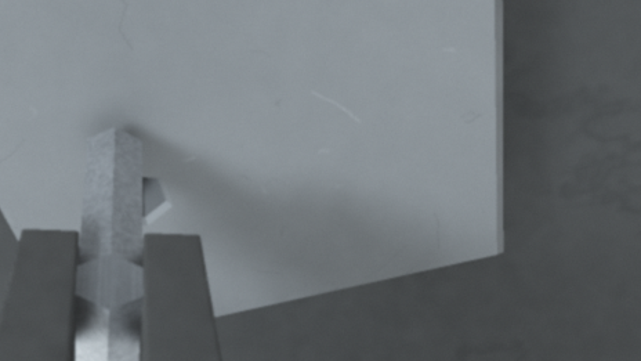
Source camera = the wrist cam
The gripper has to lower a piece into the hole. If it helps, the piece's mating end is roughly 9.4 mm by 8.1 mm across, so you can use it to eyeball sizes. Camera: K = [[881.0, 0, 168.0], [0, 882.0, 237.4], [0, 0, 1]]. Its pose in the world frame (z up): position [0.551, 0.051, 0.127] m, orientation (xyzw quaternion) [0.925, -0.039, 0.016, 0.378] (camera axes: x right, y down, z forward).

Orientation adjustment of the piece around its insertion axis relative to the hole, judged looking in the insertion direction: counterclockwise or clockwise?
counterclockwise
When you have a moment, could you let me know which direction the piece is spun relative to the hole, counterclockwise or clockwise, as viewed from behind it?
Clockwise
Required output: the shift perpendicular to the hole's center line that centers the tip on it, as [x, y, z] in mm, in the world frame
[2.5, -12.7, 0.0]
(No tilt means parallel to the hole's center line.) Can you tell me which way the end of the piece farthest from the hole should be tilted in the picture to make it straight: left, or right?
Right
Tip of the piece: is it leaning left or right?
Right.
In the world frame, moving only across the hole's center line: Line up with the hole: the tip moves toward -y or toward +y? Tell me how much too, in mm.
-y, 12.7 mm
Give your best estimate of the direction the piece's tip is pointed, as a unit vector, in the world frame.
[0.04, -0.01, -1.00]
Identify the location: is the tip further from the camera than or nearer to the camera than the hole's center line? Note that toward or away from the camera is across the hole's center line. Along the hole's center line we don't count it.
Nearer
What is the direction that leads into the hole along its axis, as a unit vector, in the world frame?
[0.00, 0.00, -1.00]
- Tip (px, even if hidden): (114,149)
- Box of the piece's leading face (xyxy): [91, 129, 137, 169]
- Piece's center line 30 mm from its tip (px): (109,298)
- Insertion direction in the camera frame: [-0.06, -0.70, 0.71]
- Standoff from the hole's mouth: 2.4 mm
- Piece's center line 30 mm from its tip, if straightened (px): (117,298)
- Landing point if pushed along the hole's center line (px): (114,139)
